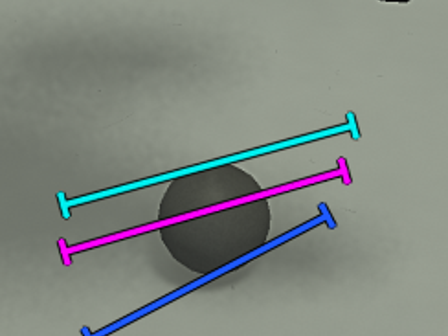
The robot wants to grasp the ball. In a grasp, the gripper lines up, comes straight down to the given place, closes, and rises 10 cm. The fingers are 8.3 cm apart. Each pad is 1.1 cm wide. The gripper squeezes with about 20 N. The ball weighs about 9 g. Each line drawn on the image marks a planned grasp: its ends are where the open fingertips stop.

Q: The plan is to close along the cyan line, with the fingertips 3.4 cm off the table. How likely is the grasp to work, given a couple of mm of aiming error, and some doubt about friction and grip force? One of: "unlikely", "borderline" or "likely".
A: unlikely
